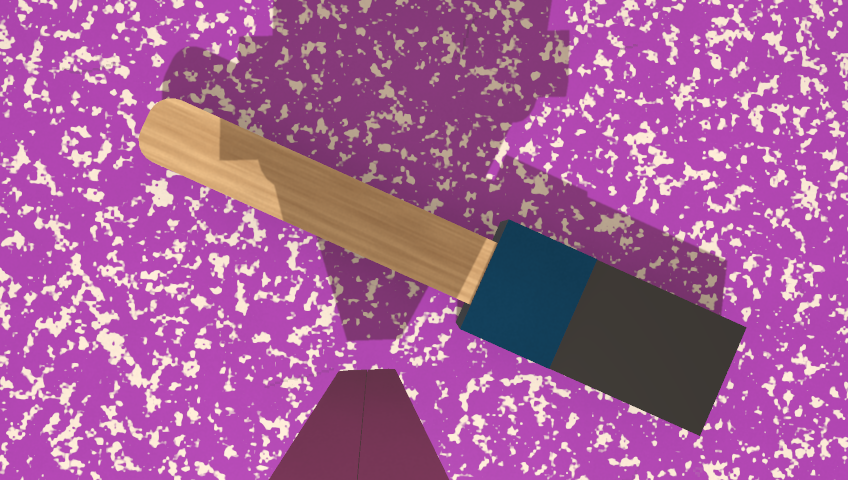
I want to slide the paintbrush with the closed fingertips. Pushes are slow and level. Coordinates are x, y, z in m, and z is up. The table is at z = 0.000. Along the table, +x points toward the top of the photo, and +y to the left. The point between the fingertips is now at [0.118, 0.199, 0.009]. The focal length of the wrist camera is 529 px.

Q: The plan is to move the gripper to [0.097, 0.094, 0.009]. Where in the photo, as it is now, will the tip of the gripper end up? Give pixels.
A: [748, 450]

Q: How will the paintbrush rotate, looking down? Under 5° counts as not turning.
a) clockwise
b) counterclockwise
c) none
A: c

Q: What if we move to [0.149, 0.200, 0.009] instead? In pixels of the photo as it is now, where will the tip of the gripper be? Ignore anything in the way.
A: [364, 263]
